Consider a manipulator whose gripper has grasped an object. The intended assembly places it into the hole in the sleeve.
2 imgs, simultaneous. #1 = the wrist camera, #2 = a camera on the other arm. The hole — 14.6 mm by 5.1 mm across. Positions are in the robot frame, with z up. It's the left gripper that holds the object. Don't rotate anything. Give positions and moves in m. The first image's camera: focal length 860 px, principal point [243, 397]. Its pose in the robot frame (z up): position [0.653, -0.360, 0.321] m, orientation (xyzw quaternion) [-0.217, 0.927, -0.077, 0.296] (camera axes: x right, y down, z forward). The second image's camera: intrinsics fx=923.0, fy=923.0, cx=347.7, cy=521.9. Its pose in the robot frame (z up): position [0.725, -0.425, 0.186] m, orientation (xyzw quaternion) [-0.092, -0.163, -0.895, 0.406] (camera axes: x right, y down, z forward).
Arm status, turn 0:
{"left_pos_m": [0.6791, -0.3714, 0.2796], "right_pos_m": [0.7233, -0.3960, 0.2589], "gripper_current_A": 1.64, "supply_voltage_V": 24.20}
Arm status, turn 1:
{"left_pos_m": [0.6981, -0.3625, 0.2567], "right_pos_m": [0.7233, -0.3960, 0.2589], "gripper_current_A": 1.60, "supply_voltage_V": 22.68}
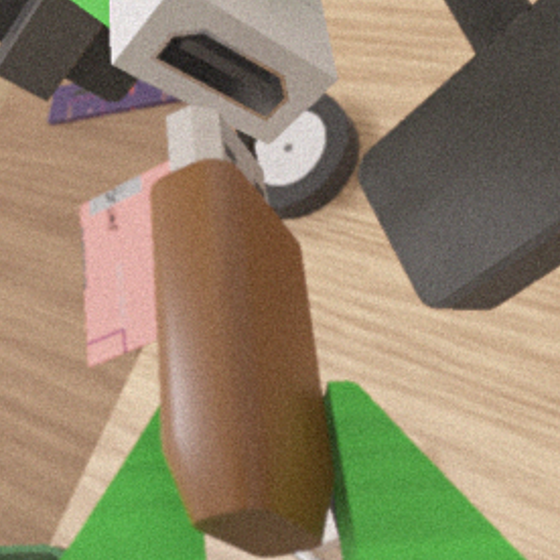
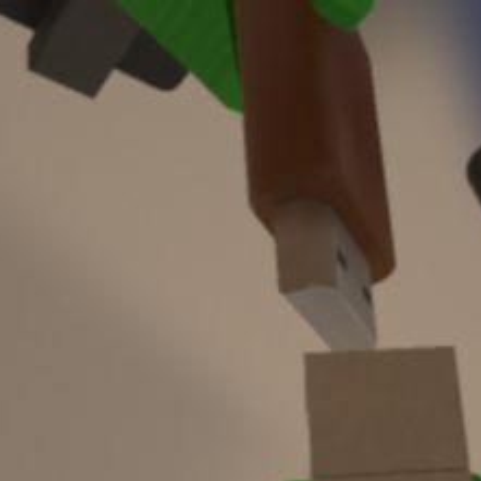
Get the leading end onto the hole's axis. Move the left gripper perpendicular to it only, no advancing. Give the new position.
[0.6964, -0.3641, 0.2578]
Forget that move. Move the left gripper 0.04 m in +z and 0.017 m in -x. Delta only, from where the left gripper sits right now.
[-0.0170, 0.0000, 0.0400]
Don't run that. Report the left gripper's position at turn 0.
[0.6791, -0.3714, 0.2796]
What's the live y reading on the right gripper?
-0.3960
